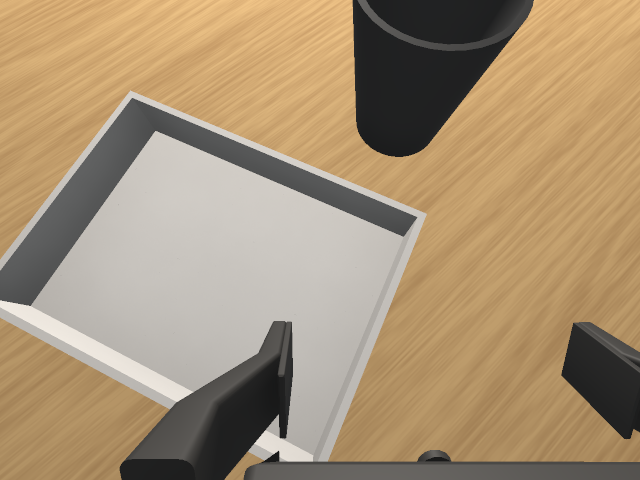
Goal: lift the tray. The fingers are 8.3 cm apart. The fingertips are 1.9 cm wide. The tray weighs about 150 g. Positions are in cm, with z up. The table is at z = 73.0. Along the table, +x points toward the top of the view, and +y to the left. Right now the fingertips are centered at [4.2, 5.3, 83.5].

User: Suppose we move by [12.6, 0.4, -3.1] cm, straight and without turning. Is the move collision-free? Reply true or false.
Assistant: false

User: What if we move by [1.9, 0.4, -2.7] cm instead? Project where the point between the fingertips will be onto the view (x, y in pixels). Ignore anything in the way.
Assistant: [394, 299]

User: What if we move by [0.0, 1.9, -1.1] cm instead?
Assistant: [364, 349]

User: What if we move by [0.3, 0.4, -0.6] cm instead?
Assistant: [409, 340]

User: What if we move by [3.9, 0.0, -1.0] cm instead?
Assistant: [411, 237]

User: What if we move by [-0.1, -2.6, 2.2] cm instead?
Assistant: [562, 349]

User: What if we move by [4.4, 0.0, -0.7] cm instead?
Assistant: [412, 222]

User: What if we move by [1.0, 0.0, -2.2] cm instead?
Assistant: [410, 322]

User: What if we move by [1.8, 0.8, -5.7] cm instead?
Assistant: [373, 312]
